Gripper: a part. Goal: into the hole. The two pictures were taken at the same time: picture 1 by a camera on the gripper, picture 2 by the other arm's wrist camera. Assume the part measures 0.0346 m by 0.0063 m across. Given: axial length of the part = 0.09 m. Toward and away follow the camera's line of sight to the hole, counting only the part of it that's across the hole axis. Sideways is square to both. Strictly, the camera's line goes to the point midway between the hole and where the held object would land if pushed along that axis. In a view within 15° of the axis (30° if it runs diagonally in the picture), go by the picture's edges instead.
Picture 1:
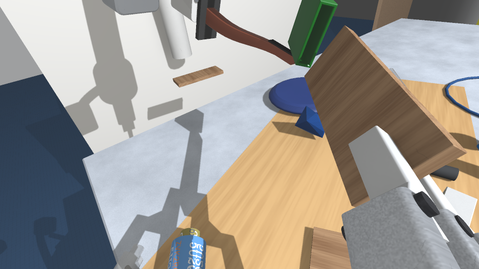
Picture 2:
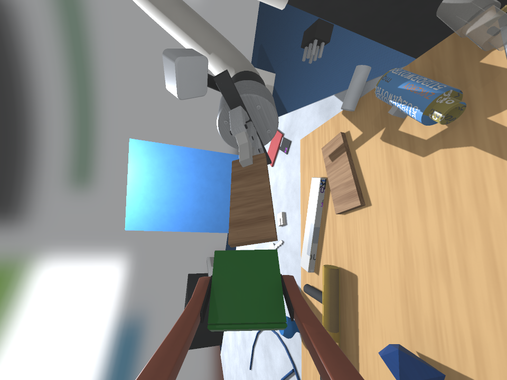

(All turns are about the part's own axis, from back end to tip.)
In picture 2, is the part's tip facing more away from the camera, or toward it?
toward

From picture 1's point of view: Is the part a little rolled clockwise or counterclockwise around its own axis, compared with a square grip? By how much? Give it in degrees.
8° counterclockwise
